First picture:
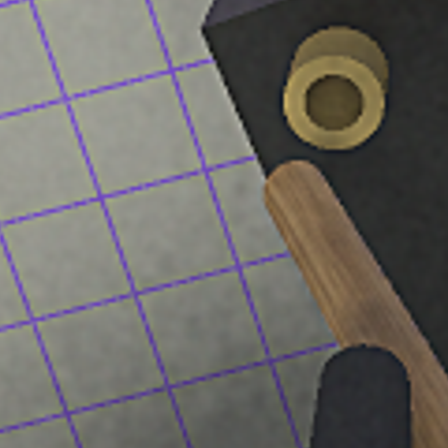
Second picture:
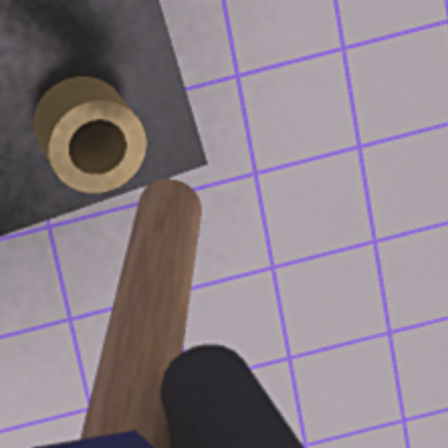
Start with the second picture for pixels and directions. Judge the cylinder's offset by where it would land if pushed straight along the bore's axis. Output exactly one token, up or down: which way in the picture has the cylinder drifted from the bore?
up
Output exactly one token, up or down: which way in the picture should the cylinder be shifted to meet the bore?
down
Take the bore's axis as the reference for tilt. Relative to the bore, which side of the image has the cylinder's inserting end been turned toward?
Right
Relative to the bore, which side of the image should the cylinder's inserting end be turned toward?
Left
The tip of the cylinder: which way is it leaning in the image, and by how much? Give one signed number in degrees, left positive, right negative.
-20°
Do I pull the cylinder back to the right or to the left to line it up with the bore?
left
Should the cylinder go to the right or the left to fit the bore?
It should go to the left.
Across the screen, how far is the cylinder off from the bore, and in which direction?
2.4 mm to the right
